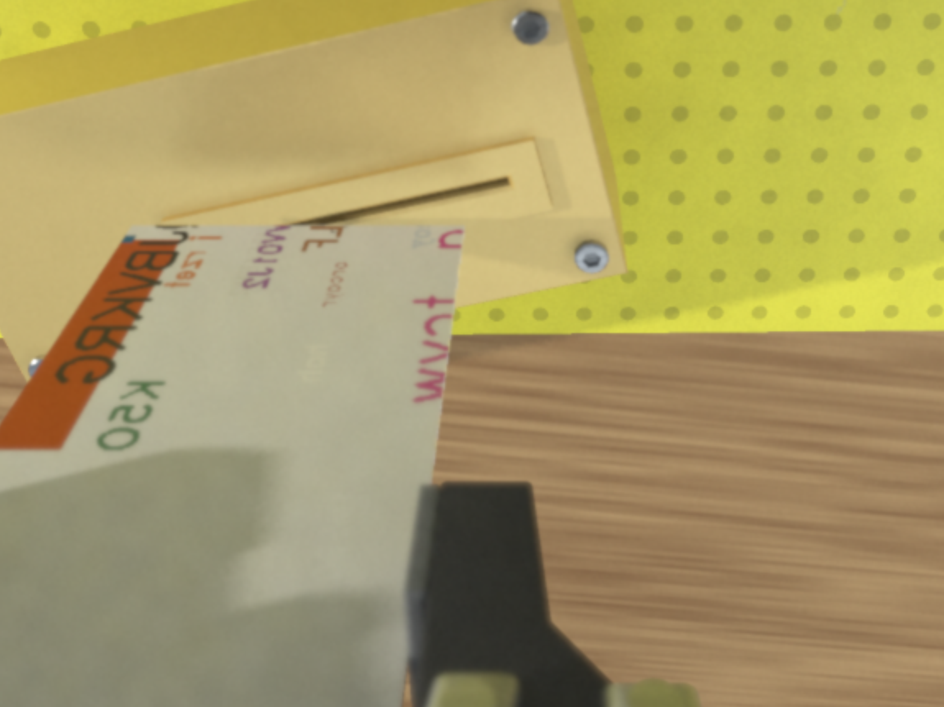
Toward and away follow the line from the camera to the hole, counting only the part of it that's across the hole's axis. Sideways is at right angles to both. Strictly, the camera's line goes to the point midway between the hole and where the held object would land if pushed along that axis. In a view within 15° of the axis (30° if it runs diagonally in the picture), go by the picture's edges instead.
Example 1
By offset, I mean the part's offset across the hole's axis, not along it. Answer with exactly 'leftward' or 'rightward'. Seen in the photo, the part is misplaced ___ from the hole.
leftward
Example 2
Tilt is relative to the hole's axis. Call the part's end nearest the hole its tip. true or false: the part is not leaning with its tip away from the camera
true
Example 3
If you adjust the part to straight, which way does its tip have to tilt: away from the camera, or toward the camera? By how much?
Away from the camera, 2 degrees
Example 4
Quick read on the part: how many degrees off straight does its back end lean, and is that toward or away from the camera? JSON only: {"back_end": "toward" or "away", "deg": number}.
{"back_end": "away", "deg": 2}
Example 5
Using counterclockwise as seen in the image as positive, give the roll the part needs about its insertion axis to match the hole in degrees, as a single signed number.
14
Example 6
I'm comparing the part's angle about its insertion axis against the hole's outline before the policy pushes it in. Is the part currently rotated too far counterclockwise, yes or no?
No.
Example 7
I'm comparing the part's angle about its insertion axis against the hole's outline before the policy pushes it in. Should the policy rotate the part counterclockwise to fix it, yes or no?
Yes.
